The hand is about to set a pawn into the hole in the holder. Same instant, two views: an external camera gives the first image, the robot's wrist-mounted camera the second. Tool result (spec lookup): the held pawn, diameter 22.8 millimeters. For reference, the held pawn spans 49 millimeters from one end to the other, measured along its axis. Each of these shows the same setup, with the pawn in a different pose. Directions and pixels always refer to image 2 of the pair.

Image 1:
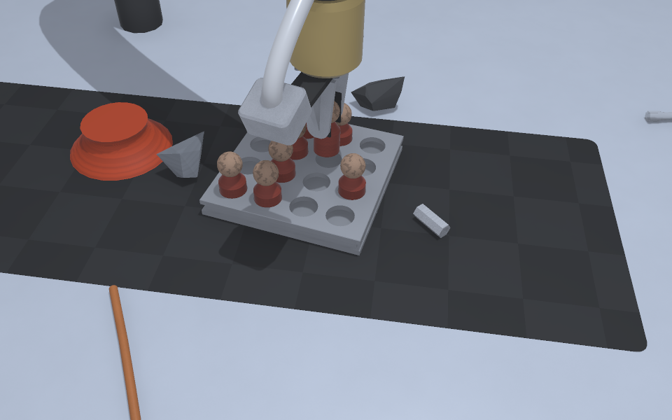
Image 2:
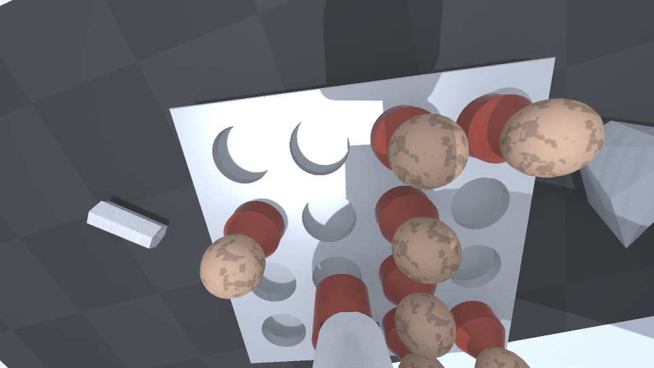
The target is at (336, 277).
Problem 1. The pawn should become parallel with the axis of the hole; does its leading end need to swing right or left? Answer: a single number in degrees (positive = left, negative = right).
-1
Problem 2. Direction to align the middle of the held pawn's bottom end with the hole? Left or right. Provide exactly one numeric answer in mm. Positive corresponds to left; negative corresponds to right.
2.0
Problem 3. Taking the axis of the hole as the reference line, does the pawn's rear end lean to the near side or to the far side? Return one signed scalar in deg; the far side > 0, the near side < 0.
4

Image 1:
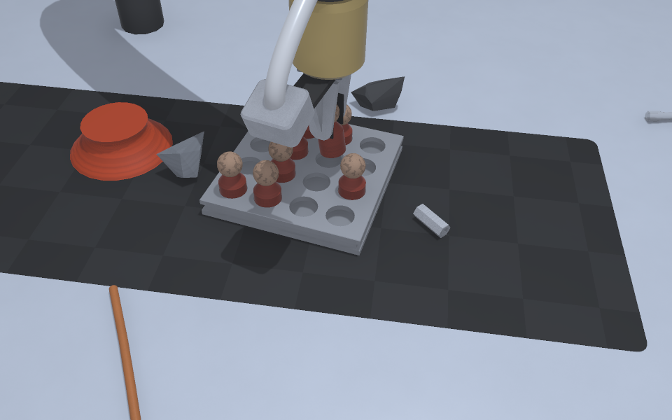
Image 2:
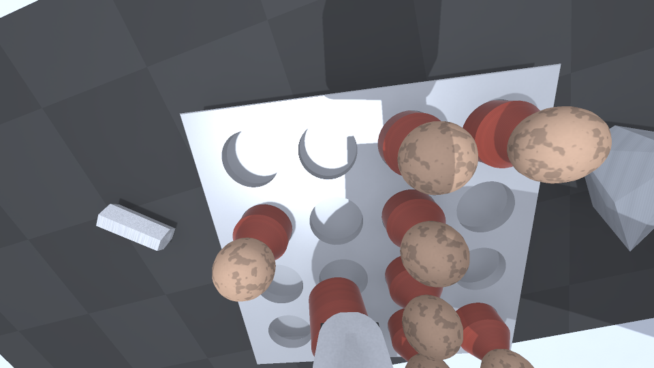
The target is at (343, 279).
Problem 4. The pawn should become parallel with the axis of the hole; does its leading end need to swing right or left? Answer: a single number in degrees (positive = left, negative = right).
-8
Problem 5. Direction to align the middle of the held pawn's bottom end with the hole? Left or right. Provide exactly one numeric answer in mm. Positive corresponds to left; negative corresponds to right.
-4.1
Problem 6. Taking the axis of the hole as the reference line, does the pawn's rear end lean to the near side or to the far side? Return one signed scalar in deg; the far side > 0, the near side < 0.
0

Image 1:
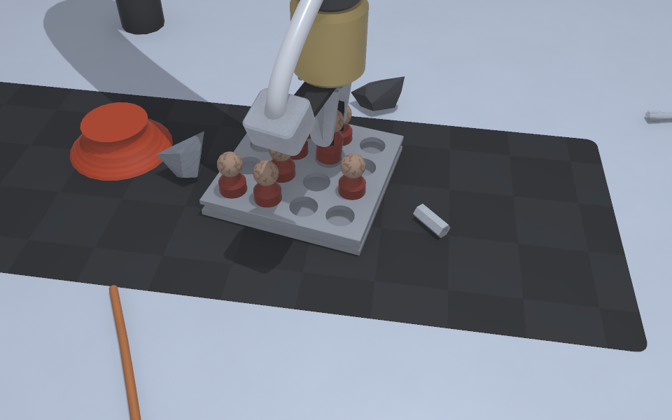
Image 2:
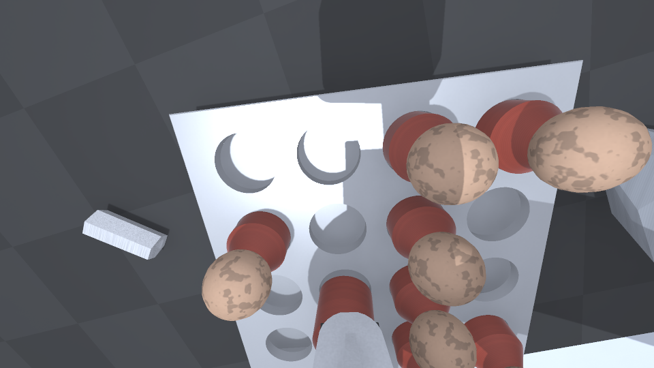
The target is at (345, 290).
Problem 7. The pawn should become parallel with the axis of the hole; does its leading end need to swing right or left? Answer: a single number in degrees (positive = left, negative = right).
4
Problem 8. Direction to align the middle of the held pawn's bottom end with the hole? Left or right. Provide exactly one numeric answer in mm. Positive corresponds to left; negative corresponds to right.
0.0
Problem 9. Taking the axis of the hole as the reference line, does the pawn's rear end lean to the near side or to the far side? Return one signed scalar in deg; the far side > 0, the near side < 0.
1

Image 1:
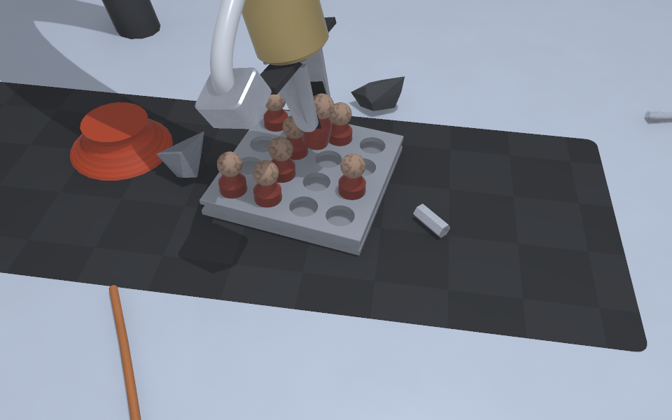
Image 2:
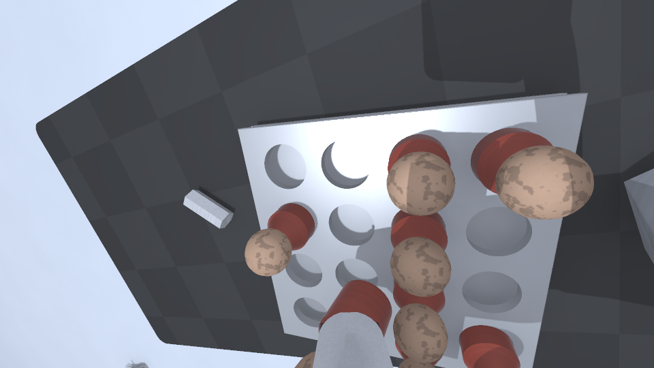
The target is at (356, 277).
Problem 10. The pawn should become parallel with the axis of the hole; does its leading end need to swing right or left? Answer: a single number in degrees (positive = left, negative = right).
10
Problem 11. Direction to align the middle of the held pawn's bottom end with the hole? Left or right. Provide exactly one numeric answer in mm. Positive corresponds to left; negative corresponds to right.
7.4
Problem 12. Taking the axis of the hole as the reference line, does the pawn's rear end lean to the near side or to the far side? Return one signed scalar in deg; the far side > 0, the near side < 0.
-1
